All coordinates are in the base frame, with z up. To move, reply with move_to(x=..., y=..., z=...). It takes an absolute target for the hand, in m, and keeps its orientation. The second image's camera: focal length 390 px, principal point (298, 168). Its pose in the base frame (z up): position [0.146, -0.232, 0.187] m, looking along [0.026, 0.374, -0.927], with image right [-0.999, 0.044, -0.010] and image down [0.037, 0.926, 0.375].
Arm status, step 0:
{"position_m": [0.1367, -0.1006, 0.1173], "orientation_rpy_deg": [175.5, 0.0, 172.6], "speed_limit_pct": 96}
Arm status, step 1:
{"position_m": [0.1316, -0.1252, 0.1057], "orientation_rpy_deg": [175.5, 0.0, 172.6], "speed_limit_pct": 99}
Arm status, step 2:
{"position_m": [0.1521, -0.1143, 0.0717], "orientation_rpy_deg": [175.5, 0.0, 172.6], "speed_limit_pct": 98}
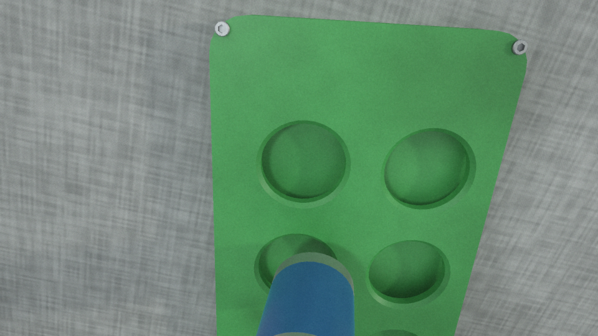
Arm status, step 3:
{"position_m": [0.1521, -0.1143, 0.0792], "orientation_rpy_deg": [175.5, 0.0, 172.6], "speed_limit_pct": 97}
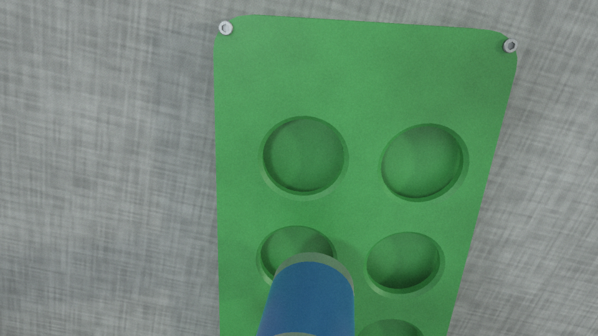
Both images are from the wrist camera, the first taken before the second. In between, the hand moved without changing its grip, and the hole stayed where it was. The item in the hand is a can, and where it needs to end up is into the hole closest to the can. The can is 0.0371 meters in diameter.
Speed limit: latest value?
97%

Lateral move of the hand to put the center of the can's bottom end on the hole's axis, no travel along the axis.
move_to(x=0.1603, y=-0.1125, z=0.0792)

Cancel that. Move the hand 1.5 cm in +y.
move_to(x=0.1521, y=-0.0993, z=0.0792)
